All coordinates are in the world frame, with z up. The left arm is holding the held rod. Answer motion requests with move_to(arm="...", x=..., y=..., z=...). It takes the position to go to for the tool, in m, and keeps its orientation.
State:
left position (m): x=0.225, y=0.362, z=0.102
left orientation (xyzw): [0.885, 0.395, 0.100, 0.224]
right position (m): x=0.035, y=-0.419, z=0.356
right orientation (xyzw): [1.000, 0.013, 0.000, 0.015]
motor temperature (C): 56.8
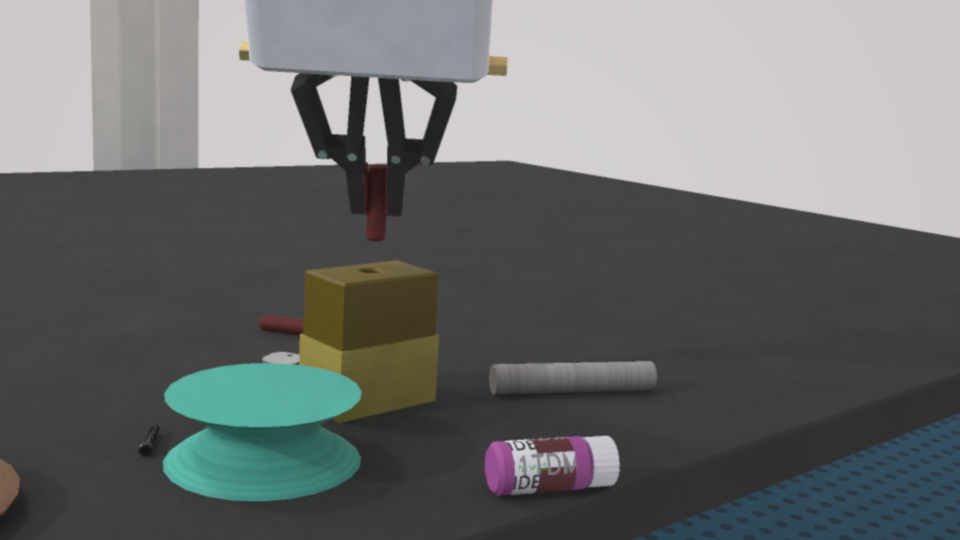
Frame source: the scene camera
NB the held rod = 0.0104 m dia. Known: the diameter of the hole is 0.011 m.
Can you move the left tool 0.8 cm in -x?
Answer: move_to(arm="left", x=0.217, y=0.362, z=0.102)
